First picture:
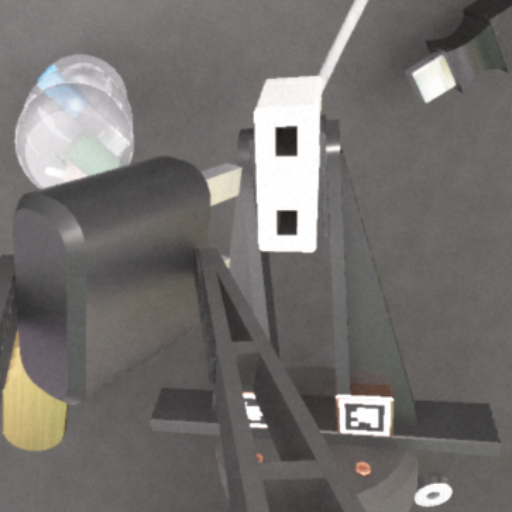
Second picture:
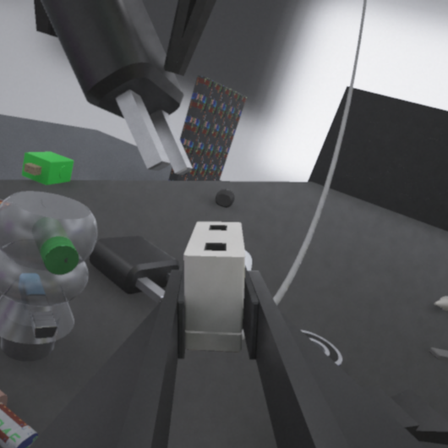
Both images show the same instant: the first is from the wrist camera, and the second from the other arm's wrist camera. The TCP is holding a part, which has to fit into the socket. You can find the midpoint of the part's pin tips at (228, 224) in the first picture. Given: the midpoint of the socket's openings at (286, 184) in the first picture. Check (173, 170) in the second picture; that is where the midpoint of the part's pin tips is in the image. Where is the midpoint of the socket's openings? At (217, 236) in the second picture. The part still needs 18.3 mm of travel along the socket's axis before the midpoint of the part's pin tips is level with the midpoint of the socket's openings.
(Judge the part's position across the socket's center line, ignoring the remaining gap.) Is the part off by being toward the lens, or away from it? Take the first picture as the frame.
Away from the lens, 4 mm.
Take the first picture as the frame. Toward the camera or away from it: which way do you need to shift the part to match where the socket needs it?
Toward
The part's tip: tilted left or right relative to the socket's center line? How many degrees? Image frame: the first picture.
right, 27°
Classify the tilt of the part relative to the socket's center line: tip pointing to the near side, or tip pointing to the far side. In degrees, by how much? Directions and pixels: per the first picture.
far side, 5°
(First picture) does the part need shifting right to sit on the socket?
yes
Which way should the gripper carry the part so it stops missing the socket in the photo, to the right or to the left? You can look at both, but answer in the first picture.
It should carry it to the right.
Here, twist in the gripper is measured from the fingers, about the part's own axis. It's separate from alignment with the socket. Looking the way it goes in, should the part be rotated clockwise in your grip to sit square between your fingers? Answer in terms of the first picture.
No
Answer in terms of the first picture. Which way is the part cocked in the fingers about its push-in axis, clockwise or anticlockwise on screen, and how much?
clockwise, 6°
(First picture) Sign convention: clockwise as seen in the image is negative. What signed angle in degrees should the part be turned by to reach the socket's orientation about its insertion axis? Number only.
7
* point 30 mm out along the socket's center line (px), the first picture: (276, 245)
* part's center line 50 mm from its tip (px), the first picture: (61, 299)
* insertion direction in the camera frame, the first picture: [0.27, -0.53, 0.80]
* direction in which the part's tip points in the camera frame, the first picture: [0.68, -0.31, 0.67]
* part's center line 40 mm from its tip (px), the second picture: (110, 29)
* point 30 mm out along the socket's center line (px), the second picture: (219, 123)
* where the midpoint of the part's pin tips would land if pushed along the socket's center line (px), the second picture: (174, 236)
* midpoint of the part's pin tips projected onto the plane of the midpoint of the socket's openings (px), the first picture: (238, 190)
